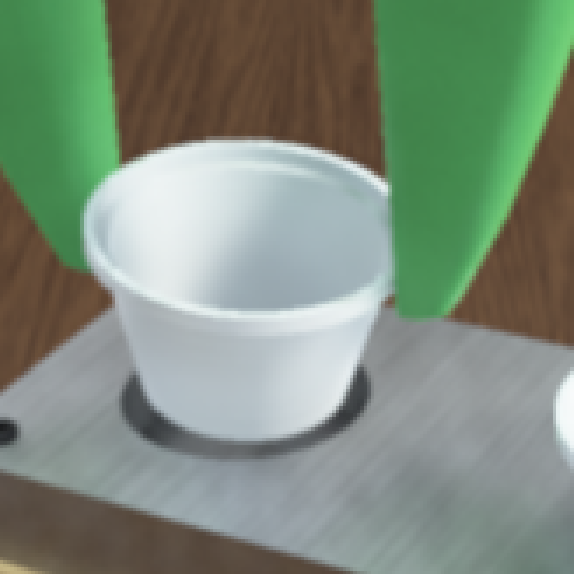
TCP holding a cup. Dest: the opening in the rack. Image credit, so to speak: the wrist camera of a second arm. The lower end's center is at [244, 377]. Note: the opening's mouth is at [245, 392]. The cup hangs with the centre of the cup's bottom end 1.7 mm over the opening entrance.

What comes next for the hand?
Swing the cup's top 4.8° left and 6.5° farther from the camera, pivoting on its lower end. Then slide it straight in.
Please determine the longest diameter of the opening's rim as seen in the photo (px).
250 px
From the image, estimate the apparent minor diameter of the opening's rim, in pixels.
126 px
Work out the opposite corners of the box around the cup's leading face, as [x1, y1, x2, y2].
[142, 319, 346, 440]
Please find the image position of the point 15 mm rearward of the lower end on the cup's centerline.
[248, 262]
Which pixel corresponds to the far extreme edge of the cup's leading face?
[241, 319]
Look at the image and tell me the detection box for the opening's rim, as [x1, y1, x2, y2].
[120, 331, 370, 459]
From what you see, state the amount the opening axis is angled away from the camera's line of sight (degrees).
59.9°
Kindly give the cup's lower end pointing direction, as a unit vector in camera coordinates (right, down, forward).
[-0.06, 0.73, 0.68]
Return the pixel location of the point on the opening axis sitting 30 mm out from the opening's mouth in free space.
[227, 138]
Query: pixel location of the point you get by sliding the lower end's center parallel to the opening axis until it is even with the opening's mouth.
[245, 391]
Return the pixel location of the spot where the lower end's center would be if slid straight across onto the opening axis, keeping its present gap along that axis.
[244, 378]
